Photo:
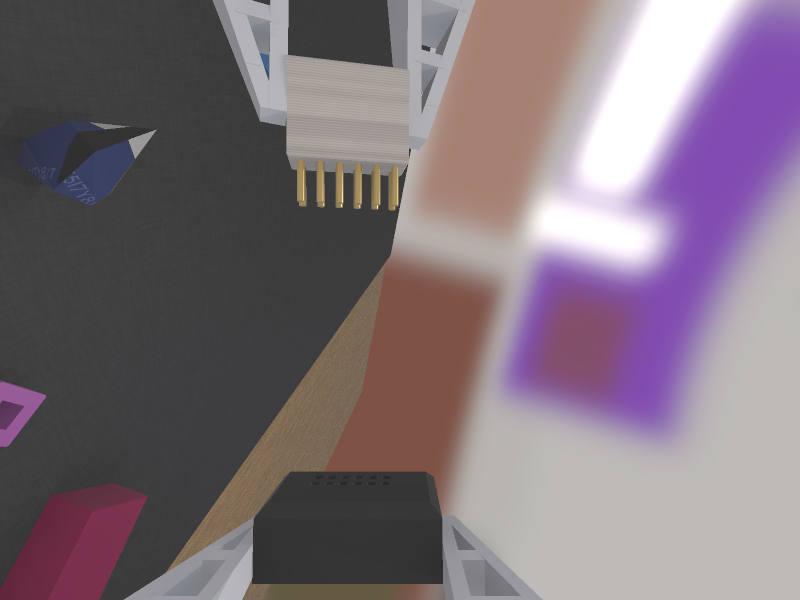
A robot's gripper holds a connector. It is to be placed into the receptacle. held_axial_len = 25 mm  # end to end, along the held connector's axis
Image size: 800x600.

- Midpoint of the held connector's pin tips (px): x=348, y=205
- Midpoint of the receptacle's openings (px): x=351, y=479
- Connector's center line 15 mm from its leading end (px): x=348, y=126
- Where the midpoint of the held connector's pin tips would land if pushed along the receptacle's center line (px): x=346, y=540
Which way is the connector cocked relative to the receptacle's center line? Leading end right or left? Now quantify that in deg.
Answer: 0.4° right
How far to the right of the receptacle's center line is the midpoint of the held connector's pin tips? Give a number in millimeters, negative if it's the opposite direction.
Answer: -1
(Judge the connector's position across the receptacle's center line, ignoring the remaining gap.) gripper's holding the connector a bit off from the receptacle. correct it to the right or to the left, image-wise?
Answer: to the right
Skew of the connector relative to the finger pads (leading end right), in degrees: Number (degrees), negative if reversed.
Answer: 1.3
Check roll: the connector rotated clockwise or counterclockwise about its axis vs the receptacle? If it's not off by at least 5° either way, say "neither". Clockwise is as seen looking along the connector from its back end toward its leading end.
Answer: Counterclockwise
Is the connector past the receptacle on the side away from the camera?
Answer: No
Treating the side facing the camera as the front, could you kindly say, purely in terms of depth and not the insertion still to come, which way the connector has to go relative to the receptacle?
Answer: Toward the back
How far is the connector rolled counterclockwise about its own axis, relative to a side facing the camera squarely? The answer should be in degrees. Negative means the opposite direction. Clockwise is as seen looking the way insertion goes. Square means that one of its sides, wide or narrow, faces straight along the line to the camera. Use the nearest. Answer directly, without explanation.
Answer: 2.5
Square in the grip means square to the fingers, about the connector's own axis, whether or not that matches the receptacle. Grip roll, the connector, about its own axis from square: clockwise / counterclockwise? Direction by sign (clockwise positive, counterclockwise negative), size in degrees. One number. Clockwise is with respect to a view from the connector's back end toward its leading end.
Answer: 10.5
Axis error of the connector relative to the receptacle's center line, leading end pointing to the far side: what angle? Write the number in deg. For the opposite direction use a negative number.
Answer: 4.2
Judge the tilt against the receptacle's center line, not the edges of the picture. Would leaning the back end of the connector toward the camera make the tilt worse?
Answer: Yes
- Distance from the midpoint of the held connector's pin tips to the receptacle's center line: 26 mm
